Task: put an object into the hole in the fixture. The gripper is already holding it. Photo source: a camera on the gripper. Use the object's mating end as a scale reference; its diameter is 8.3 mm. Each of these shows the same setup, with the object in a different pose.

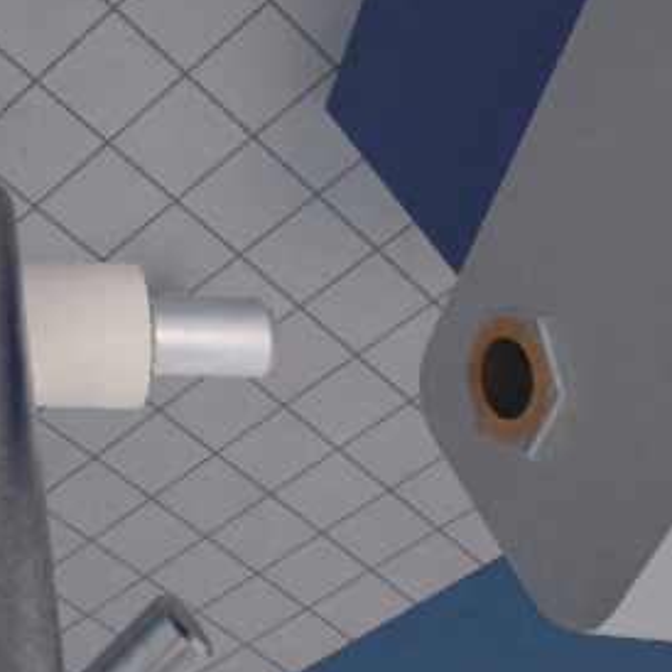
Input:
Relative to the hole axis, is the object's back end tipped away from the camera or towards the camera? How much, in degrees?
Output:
5.9° away
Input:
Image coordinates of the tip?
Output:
[270, 337]
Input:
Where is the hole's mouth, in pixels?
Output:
[506, 377]

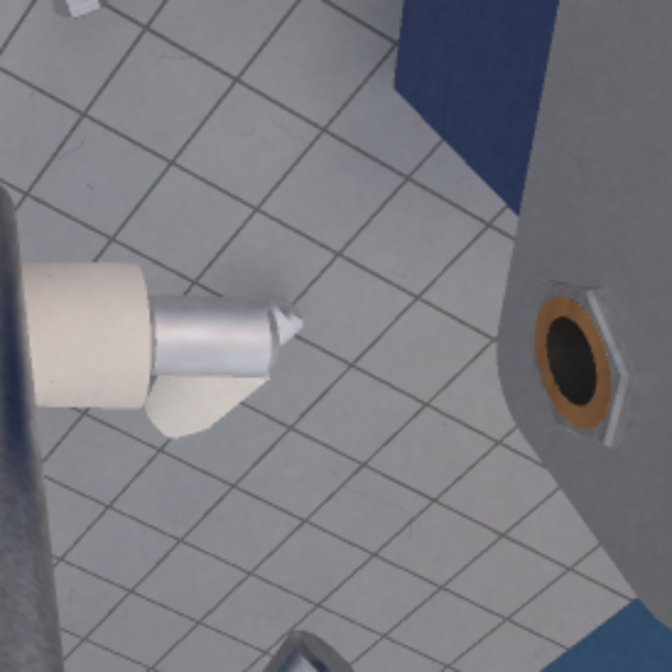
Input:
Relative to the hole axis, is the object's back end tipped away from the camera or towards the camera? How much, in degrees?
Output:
3.7° towards
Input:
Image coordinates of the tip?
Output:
[270, 337]
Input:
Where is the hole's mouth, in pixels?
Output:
[570, 360]

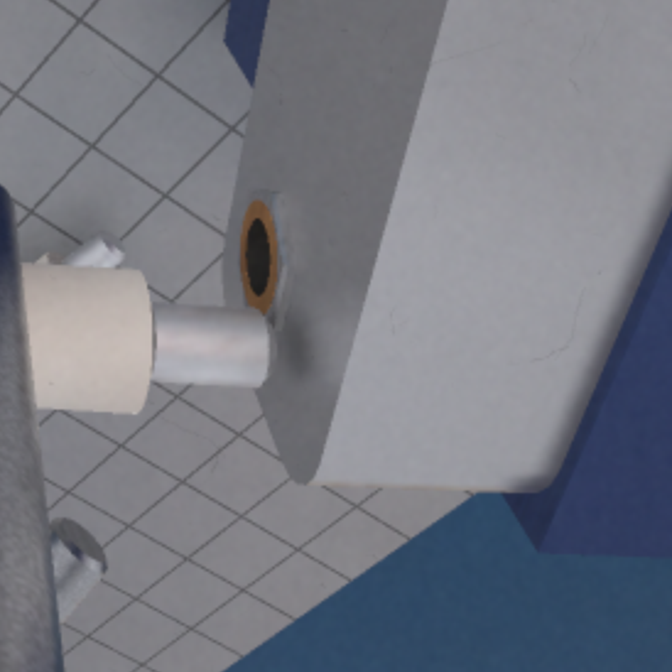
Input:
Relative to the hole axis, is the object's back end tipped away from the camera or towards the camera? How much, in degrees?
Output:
1.6° towards
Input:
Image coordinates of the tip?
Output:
[266, 348]
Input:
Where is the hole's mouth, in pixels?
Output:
[257, 257]

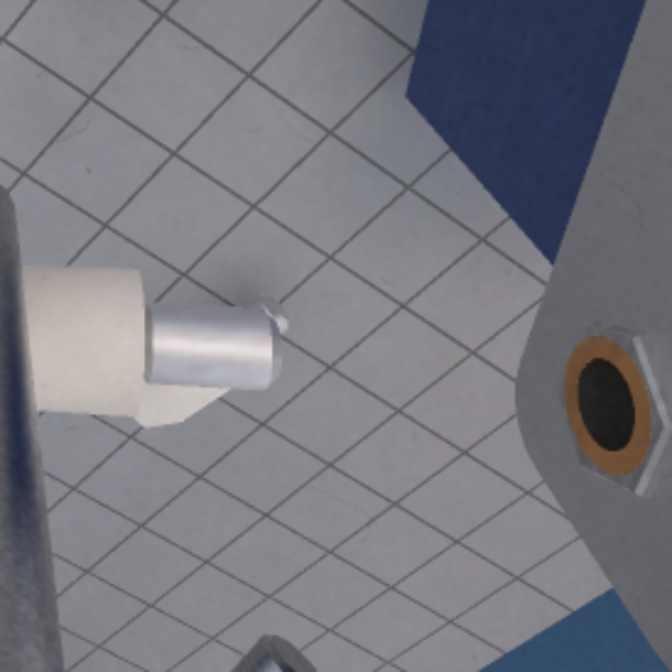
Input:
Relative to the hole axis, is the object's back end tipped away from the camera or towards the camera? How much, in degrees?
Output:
3.5° away
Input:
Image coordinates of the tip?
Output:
[275, 349]
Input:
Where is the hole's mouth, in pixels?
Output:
[605, 404]

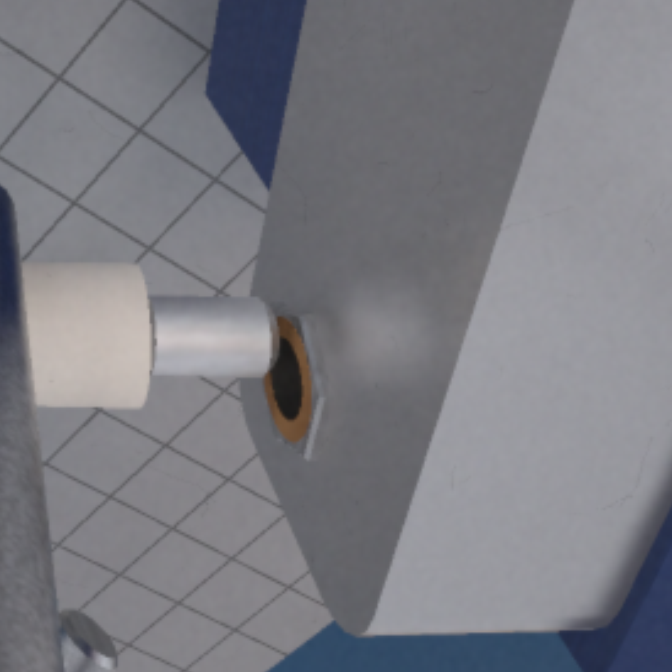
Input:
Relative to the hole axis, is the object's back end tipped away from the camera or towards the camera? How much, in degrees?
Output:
2.9° away
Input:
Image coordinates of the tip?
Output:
[270, 337]
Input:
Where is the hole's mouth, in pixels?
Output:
[285, 378]

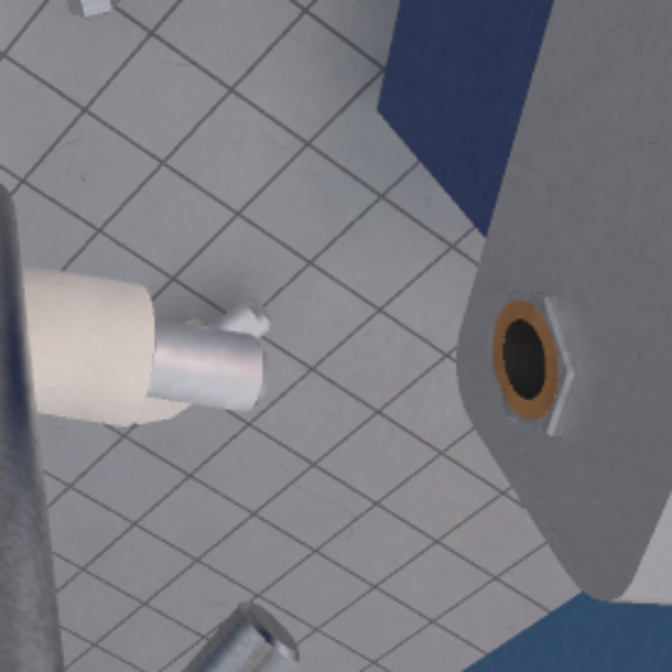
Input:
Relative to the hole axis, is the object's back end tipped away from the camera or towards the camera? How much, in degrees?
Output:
7.8° towards
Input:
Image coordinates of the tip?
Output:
[257, 374]
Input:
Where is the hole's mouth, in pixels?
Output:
[523, 359]

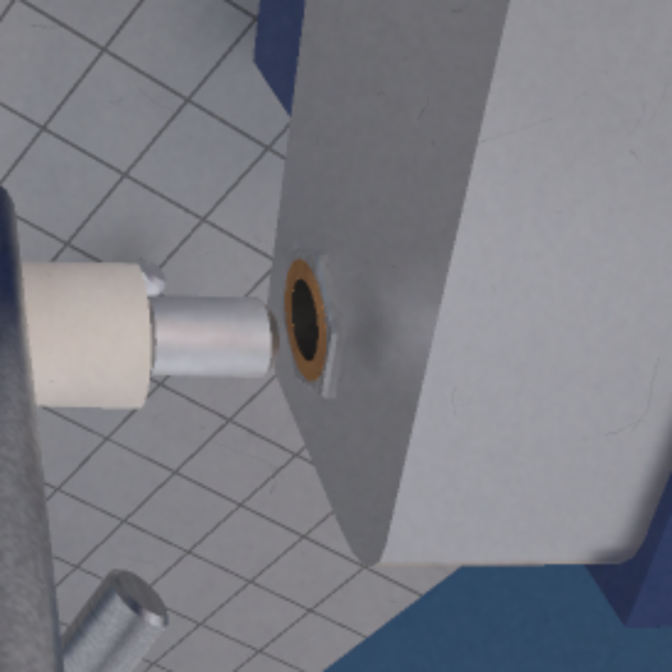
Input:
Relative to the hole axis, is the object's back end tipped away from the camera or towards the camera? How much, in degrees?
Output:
1.9° towards
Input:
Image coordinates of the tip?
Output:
[270, 337]
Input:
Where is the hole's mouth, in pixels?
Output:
[304, 319]

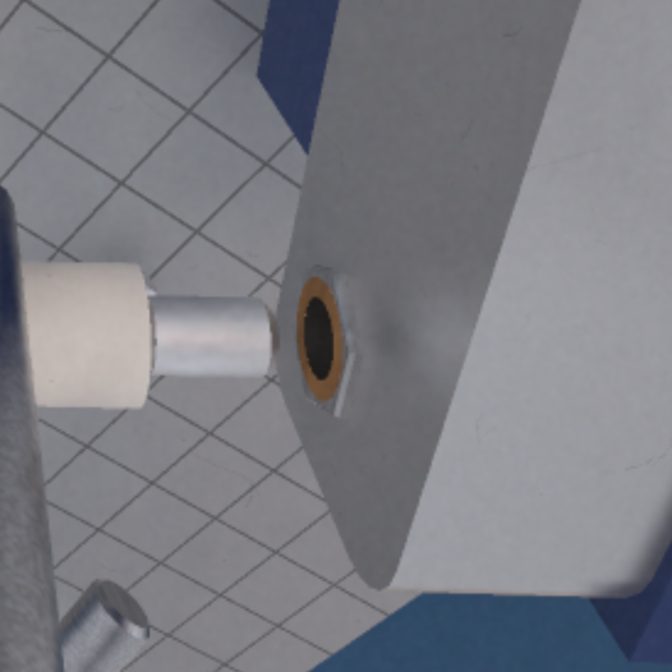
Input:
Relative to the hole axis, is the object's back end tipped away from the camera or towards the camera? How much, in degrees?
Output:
0.0°
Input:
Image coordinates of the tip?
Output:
[270, 337]
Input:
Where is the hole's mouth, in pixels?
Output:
[318, 338]
